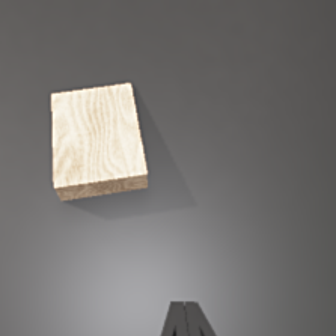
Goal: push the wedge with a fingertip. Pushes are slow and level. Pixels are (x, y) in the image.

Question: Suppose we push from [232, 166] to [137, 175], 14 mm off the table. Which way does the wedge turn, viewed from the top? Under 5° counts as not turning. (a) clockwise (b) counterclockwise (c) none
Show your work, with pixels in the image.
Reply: In the image, it goes mostly left.
The center of mass is at [98, 147]. Projected to the push's height, it's at [97, 142].
The push's line passes below the center of mass.
Pushing left, below the center of mass, turns it clockwise.
Answer: a
